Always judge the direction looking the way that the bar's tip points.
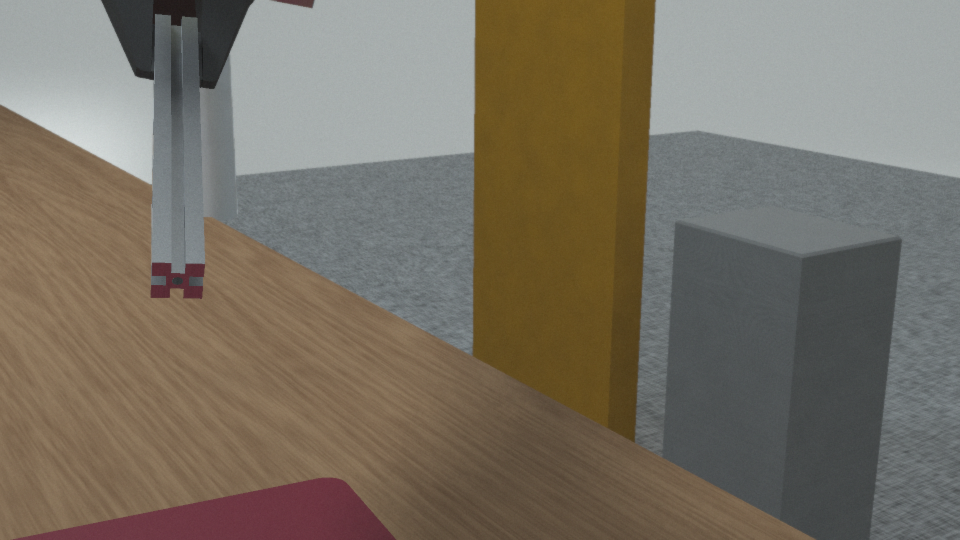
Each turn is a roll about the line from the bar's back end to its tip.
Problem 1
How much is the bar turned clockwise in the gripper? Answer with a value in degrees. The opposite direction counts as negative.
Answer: 6
